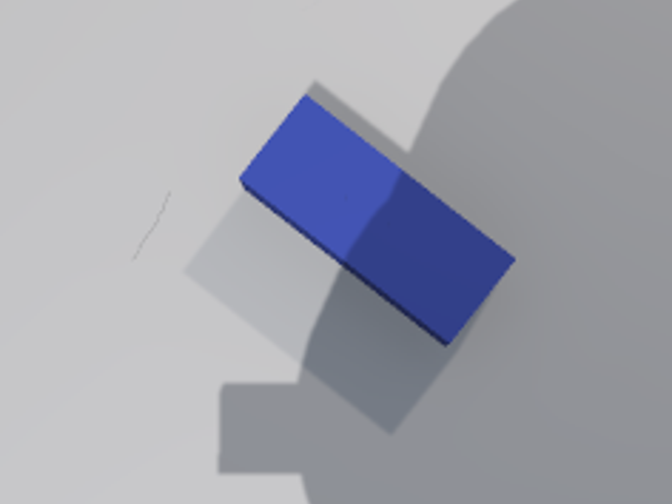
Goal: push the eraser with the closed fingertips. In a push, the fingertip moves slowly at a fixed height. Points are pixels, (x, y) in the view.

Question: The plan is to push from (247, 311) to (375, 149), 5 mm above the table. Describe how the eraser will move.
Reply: It slides, and turns clockwise by about 50° (seen from above).

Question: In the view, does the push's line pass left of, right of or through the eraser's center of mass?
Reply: Left of it

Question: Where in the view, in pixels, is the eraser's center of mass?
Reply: (376, 223)

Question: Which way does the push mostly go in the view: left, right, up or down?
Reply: up
